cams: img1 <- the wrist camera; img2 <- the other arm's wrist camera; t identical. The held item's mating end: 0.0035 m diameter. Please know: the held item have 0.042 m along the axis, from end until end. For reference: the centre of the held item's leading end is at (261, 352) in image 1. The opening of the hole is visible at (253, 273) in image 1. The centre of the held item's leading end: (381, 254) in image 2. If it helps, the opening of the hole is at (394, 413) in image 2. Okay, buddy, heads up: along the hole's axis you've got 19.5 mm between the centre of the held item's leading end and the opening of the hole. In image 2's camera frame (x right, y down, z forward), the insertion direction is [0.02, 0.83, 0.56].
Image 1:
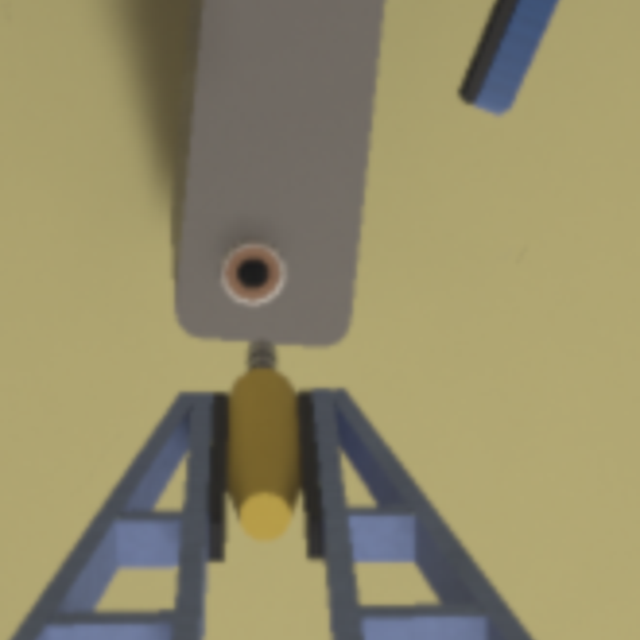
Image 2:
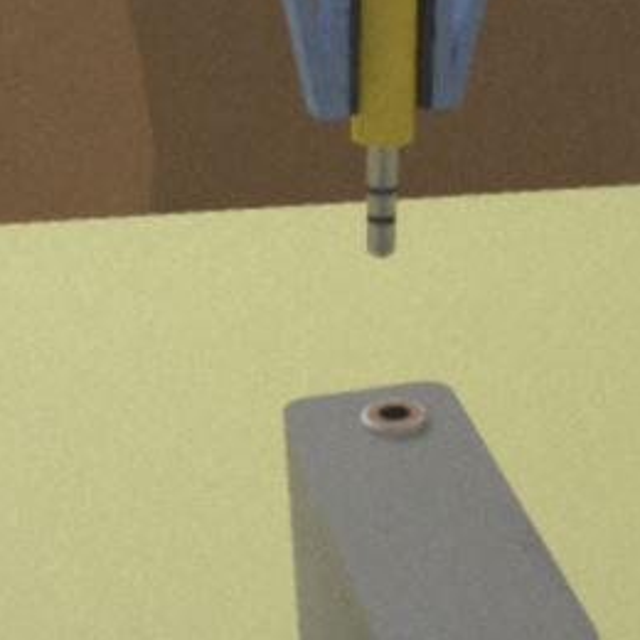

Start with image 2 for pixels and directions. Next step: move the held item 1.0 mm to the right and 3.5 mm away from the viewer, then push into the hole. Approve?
No. That move goes the wrong way. Swing the held item's back end 2.5° to the left and 2.9° toward the viewer, pivoting on its tip. Shift the held item 1.0 mm to the right and 3.5 mm toward the viewer. Then slide it straight in.
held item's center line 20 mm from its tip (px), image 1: (263, 422)
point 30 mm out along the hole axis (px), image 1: (269, 351)
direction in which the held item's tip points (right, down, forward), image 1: [-0.01, -0.17, 0.98]
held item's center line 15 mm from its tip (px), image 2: (382, 129)
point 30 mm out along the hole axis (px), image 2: (387, 180)
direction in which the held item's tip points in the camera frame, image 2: [-0.03, 0.86, 0.52]
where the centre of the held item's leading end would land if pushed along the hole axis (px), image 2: (385, 399)
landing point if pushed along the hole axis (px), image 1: (251, 302)
